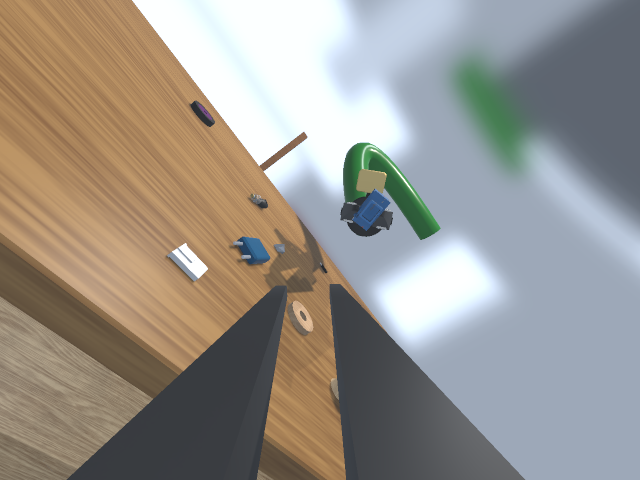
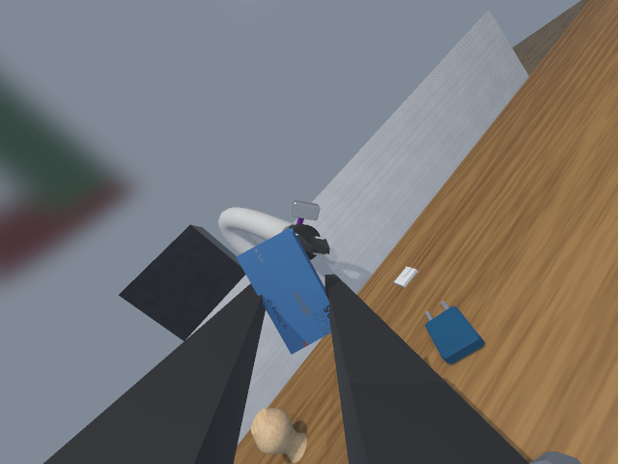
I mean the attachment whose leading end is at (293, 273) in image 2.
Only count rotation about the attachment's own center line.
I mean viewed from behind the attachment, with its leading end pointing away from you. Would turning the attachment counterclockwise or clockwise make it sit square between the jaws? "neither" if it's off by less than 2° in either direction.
Clockwise

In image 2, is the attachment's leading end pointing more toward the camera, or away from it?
Away
